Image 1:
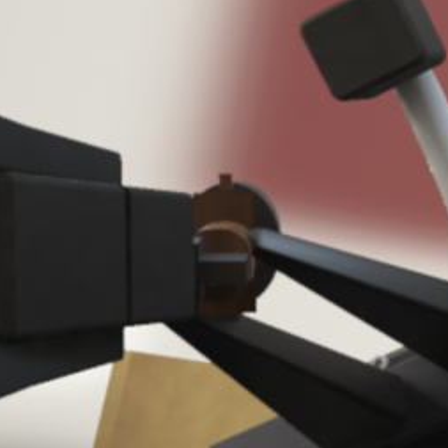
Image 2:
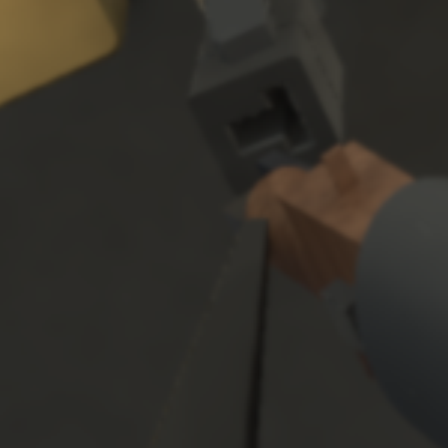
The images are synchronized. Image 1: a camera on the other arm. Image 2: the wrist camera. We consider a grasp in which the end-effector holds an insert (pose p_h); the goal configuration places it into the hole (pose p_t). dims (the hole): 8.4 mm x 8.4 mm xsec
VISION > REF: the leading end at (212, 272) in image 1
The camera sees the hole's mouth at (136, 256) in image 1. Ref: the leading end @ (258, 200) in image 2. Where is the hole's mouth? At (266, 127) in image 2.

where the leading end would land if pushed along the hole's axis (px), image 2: (264, 145)
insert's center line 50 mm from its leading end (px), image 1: (234, 241)
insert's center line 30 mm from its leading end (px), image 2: (385, 272)

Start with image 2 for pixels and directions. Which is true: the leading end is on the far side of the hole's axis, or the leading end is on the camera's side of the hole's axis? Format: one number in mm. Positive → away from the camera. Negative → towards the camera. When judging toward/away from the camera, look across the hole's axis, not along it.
+2.5

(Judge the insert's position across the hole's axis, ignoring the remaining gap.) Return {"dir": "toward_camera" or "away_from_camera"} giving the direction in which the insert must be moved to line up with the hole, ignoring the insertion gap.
{"dir": "toward_camera"}

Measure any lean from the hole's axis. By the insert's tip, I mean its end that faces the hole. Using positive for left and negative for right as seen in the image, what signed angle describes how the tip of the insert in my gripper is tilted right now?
23°

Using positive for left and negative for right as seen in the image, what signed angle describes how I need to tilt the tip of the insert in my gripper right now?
-23°
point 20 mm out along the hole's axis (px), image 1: (241, 256)
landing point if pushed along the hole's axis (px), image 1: (145, 274)

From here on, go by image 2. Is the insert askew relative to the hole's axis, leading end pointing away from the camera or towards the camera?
away

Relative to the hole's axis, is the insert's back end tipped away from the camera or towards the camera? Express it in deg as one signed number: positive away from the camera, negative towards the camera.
-22
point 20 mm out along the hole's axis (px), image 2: (255, 222)

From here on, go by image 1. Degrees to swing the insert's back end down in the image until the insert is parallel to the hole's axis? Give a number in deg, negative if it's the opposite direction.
+6
